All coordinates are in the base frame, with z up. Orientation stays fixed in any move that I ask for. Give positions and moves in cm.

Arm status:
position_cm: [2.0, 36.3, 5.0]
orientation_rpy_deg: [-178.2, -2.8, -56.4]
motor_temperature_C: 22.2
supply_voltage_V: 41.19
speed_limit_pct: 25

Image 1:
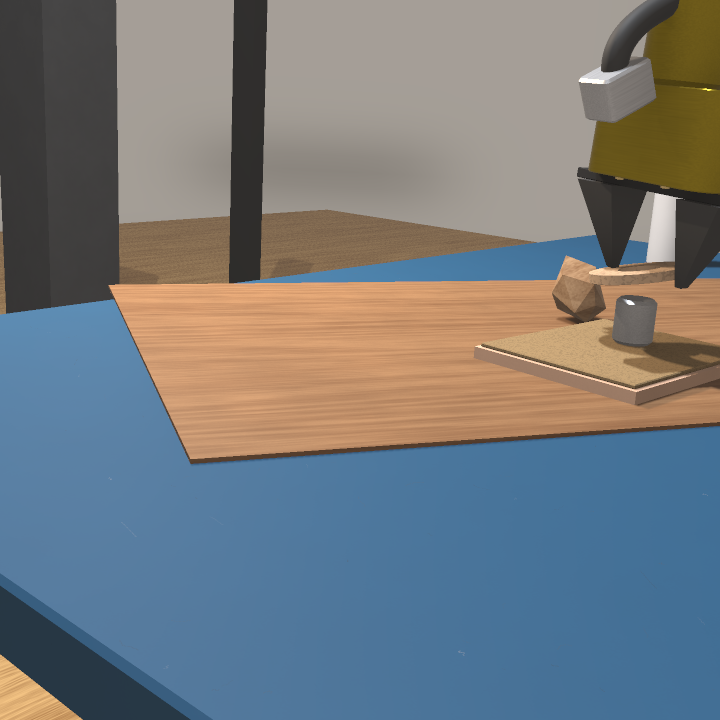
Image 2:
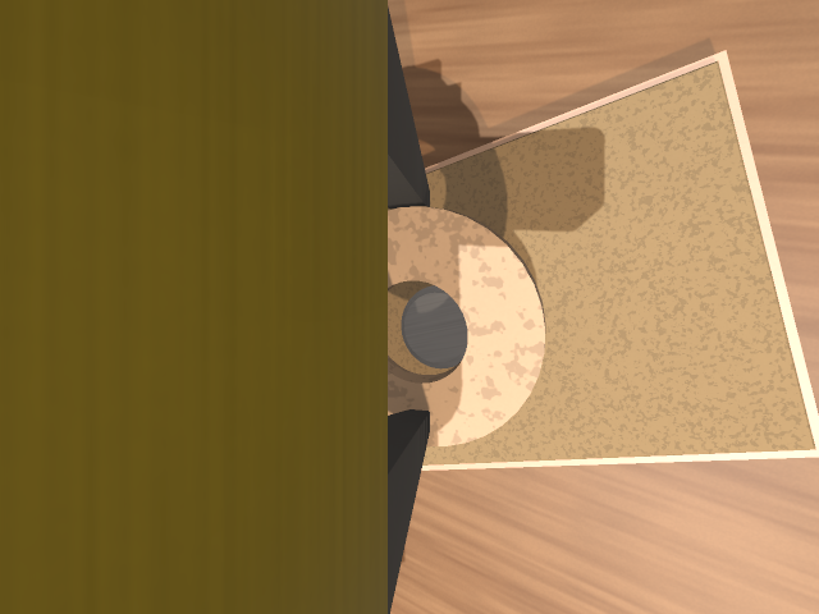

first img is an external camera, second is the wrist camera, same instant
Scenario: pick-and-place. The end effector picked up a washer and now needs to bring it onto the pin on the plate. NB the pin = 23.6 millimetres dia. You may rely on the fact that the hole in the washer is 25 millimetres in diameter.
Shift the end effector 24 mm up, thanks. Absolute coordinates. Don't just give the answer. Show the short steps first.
Now at [2.0, 36.3, 5.0]
Move by [0.0, 0.0, 2.4]
x: 2.0 + 0.0 = 2.0
y: 36.3 + 0.0 = 36.3
z: 5.0 + 2.4 = 7.4
Answer: [2.0, 36.3, 7.4]
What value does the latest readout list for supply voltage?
41.19 V
